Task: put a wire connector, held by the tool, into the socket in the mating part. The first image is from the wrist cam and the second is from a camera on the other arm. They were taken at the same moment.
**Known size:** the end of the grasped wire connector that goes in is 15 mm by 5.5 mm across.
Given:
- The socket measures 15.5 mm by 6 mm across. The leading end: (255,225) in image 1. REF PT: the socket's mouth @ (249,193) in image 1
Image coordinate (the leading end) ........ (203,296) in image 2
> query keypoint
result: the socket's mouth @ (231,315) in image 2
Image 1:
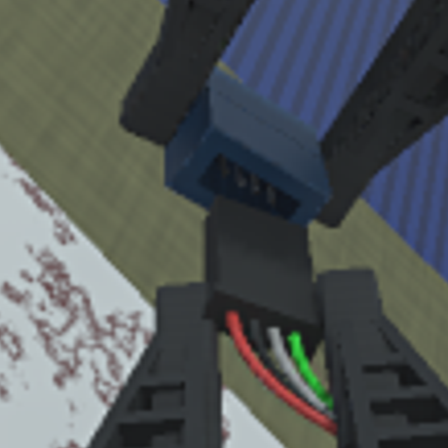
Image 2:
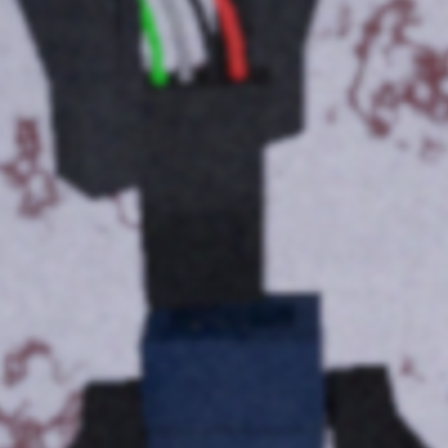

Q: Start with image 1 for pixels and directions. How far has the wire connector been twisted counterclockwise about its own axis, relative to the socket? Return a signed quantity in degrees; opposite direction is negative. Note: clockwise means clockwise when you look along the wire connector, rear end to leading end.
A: 12

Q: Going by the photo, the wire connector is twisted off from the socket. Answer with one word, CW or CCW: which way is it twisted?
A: CCW

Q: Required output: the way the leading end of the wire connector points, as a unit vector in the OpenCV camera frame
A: [-0.05, -0.51, 0.86]

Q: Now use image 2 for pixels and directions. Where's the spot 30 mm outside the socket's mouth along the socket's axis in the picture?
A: (216,84)

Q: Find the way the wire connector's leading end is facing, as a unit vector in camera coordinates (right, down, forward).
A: [0.00, 0.82, 0.57]

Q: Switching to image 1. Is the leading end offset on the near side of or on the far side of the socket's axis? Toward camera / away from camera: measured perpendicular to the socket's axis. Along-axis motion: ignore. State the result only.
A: far side

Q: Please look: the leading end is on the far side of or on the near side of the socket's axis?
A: far side

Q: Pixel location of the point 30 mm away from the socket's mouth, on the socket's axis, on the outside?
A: (265,302)

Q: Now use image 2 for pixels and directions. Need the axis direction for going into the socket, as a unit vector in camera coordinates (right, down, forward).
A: [0.04, 0.83, 0.56]

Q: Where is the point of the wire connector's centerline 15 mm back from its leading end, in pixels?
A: (201,187)

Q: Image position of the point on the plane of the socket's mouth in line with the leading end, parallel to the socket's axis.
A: (204,299)

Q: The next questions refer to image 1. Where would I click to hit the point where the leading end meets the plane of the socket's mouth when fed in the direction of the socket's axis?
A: (254,223)

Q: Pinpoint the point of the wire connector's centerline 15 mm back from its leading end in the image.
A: (259,275)

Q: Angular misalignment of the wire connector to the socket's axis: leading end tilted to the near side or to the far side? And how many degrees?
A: far side, 2°

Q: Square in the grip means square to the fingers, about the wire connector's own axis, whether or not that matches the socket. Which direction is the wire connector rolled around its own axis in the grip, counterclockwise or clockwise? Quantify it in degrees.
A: clockwise, 28°

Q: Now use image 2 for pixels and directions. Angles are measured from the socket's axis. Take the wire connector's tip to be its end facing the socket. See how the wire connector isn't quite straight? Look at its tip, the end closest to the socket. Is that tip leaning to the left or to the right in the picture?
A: Left

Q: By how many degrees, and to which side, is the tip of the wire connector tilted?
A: 3° to the left

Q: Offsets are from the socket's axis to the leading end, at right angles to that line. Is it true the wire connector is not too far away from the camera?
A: No

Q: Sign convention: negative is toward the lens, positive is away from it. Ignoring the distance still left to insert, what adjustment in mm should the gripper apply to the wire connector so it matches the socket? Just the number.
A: -4
